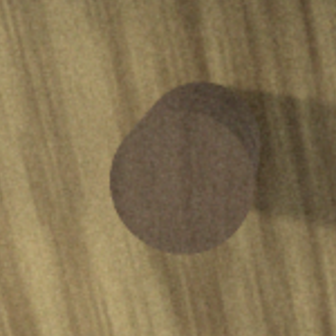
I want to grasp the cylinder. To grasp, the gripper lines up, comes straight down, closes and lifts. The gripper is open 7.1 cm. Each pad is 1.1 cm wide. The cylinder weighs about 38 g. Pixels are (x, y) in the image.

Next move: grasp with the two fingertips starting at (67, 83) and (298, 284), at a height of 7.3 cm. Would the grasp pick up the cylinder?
No.
